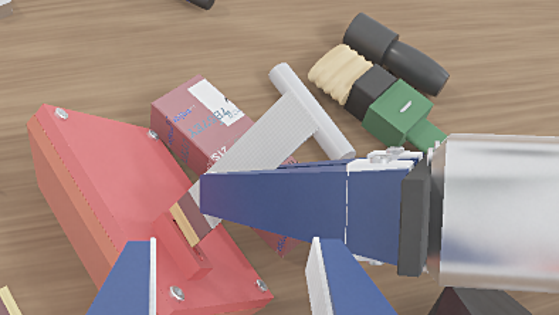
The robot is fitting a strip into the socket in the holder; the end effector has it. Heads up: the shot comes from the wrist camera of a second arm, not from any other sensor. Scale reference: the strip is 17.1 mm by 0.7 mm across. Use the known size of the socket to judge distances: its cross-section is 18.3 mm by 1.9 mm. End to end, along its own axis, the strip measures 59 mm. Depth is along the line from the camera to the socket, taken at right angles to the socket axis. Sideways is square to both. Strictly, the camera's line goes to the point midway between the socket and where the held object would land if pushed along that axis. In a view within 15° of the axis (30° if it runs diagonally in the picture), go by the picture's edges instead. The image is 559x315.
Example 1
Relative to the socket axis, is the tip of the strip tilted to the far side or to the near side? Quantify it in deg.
far side, 0.4°

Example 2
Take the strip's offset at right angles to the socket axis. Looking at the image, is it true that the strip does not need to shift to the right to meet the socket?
No

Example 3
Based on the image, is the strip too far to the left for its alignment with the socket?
Yes

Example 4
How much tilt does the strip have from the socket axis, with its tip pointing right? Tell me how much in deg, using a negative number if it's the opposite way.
-1.5

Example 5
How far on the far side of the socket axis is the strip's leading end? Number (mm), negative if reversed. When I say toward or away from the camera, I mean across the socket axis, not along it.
0.8

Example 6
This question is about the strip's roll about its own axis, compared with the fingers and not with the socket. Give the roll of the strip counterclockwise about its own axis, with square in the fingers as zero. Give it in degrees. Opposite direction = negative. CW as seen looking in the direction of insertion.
-20.1

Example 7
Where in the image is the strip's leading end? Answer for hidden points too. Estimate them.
[180, 228]

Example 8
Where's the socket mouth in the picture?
[188, 239]

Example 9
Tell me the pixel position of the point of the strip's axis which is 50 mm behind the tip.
[284, 127]

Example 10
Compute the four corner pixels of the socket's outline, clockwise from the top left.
[172, 219], [175, 219], [204, 260], [200, 260]

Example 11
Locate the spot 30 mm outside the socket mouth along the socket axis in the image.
[247, 179]

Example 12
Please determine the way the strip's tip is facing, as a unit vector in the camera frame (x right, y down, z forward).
[-0.64, 0.66, 0.38]

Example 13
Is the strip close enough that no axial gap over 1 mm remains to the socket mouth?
yes

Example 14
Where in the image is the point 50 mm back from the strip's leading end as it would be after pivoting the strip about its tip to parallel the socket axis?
[281, 124]

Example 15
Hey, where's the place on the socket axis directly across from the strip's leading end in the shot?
[189, 238]

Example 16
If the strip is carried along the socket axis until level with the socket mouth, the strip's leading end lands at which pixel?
[179, 229]
